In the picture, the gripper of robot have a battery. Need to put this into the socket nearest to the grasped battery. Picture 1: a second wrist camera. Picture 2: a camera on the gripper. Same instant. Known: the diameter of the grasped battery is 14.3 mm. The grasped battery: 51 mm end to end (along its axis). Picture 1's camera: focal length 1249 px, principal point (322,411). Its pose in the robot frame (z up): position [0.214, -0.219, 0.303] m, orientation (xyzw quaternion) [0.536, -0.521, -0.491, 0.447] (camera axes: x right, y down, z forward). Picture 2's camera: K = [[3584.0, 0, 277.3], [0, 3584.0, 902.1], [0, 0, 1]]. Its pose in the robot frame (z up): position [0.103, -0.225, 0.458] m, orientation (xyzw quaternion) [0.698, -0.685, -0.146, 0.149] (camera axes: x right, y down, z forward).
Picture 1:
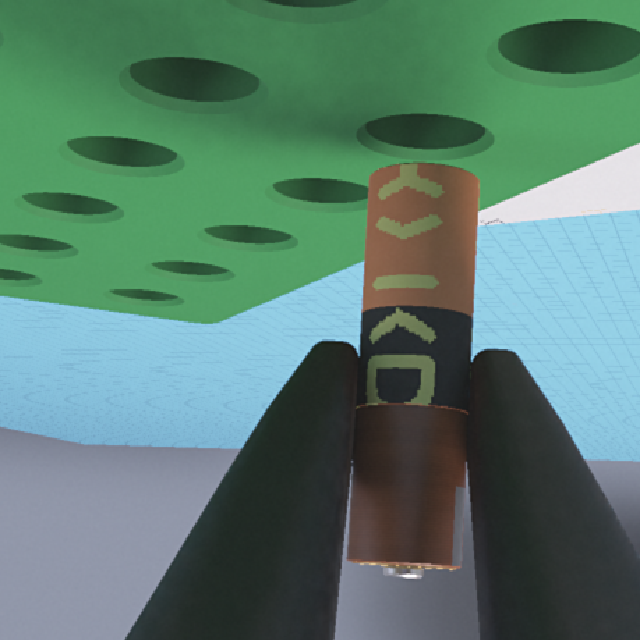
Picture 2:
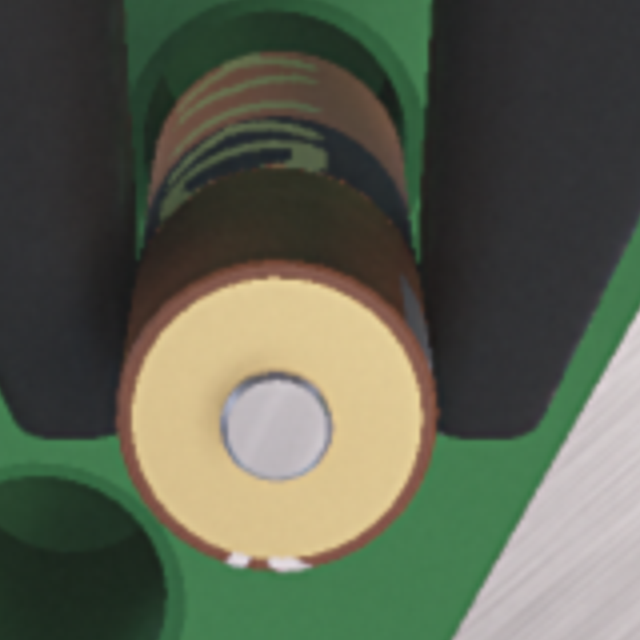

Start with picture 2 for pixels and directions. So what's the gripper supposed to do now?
It's lined up and straight, so guide it straight in.
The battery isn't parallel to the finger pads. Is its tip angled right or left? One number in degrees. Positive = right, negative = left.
0
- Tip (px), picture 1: (424,178)
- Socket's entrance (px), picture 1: (424,138)
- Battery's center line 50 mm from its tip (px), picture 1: (403,566)
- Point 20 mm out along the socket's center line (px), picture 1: (417,289)
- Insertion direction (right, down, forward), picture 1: [0.06, -0.99, 0.12]
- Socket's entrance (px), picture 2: (274,148)
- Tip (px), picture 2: (278,176)
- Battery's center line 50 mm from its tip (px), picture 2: (276,421)
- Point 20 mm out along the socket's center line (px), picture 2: (274,229)
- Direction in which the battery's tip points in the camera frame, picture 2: [0.00, -0.40, 0.92]
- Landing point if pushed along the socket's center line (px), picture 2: (278,156)
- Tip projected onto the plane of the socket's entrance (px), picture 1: (426,139)
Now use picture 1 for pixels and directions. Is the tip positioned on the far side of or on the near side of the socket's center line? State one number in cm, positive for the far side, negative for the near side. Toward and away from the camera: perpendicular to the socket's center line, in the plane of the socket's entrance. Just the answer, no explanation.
0.05
